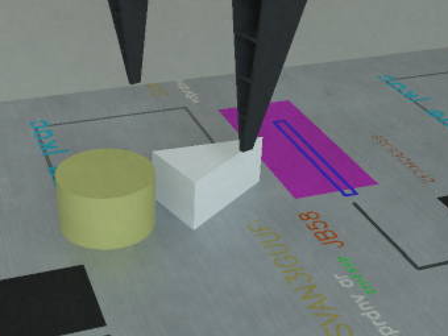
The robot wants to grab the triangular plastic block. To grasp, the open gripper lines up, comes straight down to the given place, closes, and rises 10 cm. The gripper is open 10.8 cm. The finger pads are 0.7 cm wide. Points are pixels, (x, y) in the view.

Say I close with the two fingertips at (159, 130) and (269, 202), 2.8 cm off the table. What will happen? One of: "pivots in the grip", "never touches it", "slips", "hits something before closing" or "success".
success
